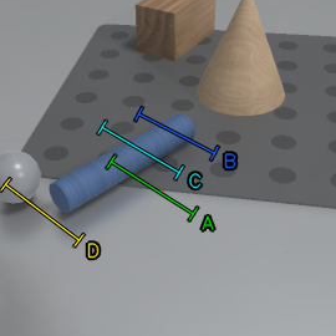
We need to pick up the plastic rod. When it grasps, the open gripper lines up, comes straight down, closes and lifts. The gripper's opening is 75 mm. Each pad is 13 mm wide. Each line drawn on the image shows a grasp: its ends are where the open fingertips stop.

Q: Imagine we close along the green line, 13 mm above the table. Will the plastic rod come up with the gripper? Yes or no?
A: No
